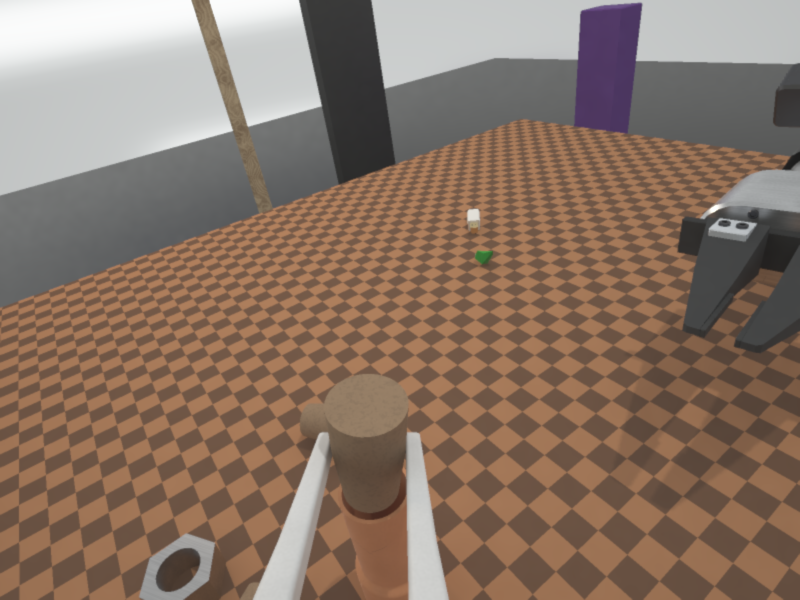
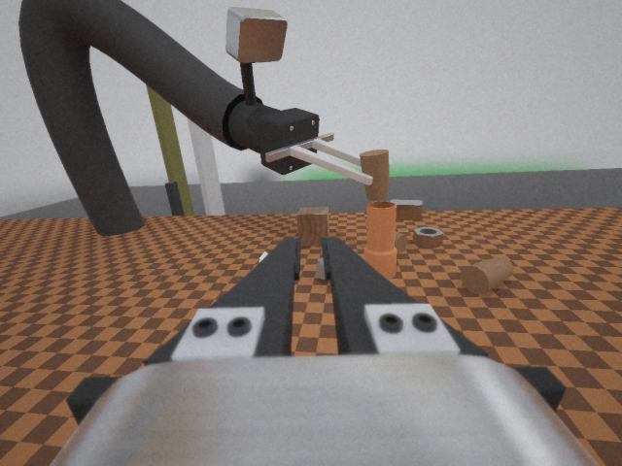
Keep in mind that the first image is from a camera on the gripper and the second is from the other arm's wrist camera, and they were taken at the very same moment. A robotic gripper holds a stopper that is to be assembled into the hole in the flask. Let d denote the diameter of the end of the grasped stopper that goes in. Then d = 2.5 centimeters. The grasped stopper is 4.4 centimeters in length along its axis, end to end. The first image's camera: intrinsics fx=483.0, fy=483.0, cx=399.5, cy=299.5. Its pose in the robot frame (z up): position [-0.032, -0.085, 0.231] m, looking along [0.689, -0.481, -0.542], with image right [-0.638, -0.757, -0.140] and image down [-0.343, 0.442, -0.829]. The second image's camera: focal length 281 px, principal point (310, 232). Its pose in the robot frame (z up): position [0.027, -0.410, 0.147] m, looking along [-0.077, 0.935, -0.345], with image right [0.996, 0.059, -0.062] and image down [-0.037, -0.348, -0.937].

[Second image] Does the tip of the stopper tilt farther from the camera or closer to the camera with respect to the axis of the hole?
farther
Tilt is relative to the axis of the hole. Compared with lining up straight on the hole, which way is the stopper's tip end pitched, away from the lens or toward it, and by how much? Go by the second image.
Away from the lens, 6°
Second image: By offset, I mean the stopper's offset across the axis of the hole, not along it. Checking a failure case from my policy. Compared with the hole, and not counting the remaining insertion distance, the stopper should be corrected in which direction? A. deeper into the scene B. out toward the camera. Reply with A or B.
B
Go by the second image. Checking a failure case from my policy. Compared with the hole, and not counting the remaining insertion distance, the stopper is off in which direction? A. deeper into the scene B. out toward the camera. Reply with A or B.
A
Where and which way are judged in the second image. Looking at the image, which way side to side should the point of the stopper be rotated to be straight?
Left
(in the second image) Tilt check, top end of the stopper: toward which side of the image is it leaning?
Left
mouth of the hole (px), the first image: (374, 488)
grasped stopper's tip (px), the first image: (371, 486)
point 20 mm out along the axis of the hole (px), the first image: (365, 454)
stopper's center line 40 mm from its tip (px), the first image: (366, 411)
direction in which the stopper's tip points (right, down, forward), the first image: [0.00, 0.82, 0.57]
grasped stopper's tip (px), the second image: (377, 196)
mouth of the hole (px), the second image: (381, 204)
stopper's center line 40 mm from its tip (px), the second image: (374, 156)
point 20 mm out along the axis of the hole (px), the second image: (381, 184)
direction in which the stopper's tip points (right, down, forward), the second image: [0.18, 0.89, 0.41]
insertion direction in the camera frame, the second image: [0.06, 0.94, 0.34]
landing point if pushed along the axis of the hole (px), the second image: (377, 204)
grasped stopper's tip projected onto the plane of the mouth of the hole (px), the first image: (374, 498)
